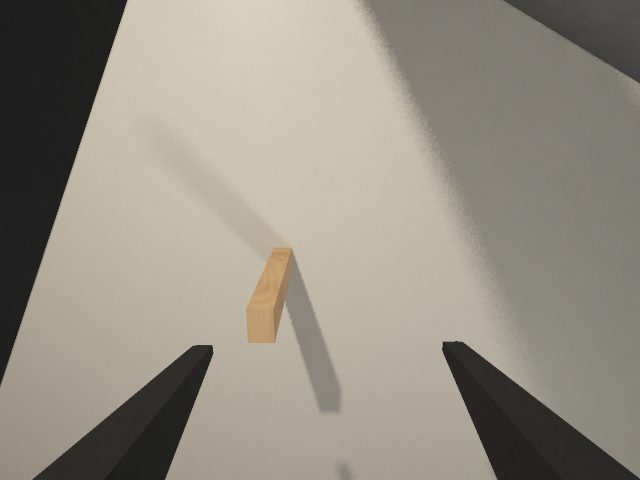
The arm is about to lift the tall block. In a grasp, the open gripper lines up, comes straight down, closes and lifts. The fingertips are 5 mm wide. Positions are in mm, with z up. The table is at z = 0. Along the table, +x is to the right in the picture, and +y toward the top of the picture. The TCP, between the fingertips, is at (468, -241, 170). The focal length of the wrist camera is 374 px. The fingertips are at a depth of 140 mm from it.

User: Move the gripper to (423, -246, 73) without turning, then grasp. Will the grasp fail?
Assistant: No.
